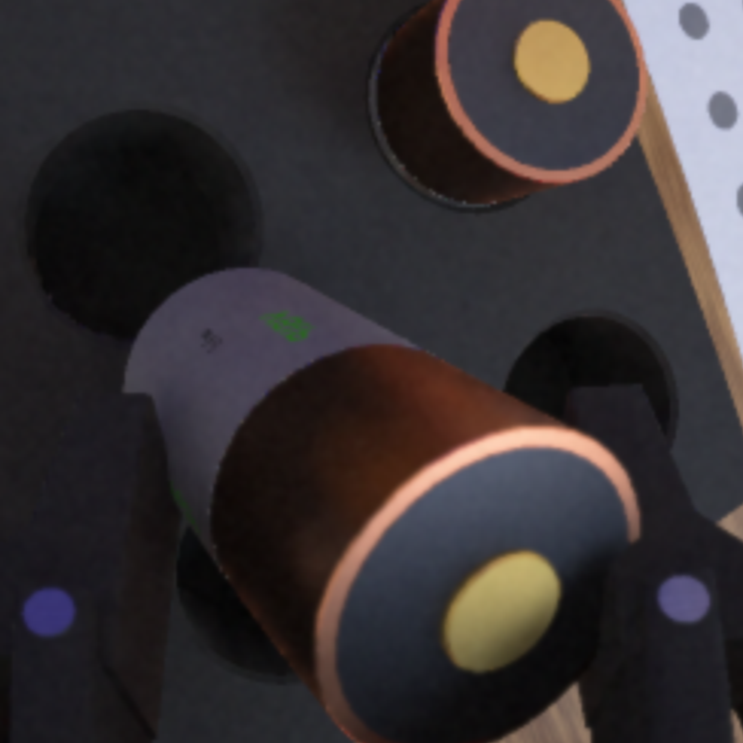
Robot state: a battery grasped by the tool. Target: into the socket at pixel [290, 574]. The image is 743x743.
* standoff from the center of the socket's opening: 5.0 mm
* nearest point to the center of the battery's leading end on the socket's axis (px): (298, 583)
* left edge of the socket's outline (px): (177, 579)
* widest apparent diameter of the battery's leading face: 235 px
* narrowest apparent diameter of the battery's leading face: 212 px
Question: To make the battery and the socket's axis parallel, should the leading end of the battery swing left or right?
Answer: right
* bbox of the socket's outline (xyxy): [177, 464, 398, 677]
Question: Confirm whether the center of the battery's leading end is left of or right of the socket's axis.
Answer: left
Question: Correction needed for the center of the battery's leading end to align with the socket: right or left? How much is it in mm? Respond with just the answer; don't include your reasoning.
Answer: right, 8.1 mm
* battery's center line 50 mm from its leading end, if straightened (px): (342, 425)
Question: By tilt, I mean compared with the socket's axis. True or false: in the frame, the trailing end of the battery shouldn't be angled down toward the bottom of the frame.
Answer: True
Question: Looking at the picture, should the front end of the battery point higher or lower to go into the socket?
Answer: lower
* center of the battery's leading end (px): (239, 384)
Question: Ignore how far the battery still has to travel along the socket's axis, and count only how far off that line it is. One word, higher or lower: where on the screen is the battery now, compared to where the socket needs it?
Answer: higher
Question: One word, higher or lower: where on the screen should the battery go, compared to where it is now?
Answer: lower
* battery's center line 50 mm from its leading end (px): (428, 552)
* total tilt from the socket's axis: 18°
